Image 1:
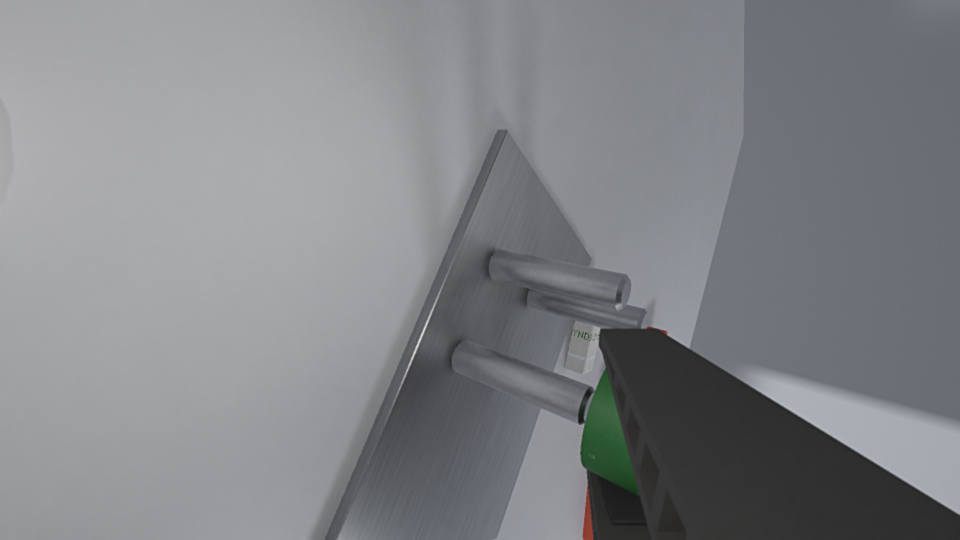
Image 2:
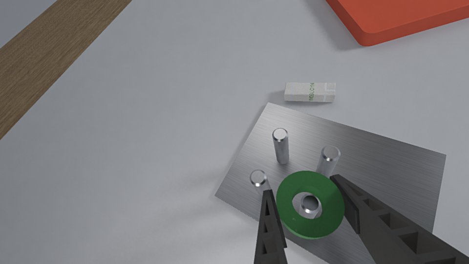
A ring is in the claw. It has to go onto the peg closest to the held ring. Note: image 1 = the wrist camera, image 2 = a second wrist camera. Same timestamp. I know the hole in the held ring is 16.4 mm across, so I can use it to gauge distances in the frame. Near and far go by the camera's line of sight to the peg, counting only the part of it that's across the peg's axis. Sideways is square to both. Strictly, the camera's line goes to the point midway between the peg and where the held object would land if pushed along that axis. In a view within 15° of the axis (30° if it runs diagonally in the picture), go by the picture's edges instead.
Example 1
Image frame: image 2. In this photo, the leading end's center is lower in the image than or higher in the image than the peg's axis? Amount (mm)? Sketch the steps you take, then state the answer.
Leading end at x=306, y=206, peg at x=310, y=202
Gap along the axis ≈ 4.8 mm
Pushed straight on, it lands at x=306, y=208
Its miss has a component of 5.0 px toward the bottom of the picture
Scale that way ≈ 1.8 px/mm
Offset = 5.0 / 1.8 = 2.8 mm
Answer: Lower, 2.8 mm
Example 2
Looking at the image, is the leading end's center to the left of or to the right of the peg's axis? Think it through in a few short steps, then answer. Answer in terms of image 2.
Leading end at x=306, y=206, peg at x=310, y=202
Gap along the axis ≈ 4.8 mm
Pushed straight on, it lands at x=306, y=208
Its miss has a component of 5.6 px to the left
Scale that way ≈ 1.77 px/mm
Offset = 5.6 / 1.77 = 3.2 mm
Answer: Left
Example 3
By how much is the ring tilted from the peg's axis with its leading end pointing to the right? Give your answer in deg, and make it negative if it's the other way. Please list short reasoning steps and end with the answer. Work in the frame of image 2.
Leading end at x=306, y=206
10 mm back along its center line: x=308, y=203
If it were straight, that would be at x=307, y=203
The difference has a component of 0.6 px to the right
At about 1.98 px/mm, that's 0.6 / 1.98 = 0.3 mm
Its tail end leans asin(0.3 / 10) = 2° that way, so its leading end points to the left
Answer: -2
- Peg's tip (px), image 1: x=590, y=407
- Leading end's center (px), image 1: x=604, y=407
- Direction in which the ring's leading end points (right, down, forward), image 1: [-0.81, -0.22, 0.55]
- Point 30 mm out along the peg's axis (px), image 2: x=315, y=190
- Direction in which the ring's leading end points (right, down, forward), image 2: [0.22, 0.50, 0.84]
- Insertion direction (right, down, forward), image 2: [0.25, 0.48, 0.84]
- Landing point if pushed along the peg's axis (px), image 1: x=588, y=401
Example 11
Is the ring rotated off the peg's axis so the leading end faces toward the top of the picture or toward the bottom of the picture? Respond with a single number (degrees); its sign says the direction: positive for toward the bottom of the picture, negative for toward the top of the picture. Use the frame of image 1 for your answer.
-1
